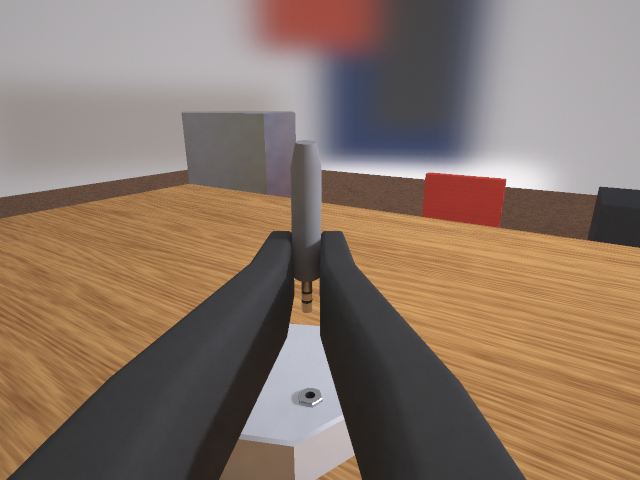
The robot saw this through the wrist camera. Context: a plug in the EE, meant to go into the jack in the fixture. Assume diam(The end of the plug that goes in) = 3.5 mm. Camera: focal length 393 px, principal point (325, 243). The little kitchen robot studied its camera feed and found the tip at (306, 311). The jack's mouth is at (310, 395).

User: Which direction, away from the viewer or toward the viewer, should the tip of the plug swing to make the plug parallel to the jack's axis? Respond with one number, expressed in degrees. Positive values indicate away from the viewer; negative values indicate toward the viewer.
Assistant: -7.0
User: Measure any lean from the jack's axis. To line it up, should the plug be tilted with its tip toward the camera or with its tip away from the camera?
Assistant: Tilt it 7.0° with its tip toward the camera.
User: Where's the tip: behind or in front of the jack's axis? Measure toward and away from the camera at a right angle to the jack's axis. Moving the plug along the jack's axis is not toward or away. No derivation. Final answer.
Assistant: In front
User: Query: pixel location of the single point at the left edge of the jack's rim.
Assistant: (305, 395)
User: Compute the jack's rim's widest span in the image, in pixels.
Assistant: 10
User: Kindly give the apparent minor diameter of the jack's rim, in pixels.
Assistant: 7
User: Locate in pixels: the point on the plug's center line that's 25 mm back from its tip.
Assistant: (306, 243)
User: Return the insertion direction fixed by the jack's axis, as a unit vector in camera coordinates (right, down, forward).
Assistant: [0.00, 0.95, 0.32]
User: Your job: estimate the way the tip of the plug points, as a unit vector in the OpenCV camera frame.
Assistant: [-0.01, 0.90, 0.43]
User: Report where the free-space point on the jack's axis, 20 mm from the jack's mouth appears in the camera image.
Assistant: (309, 349)
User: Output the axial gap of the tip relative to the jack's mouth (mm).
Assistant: 37
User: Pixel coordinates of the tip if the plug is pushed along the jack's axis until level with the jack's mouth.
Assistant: (308, 403)
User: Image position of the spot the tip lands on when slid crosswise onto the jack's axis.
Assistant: (308, 305)
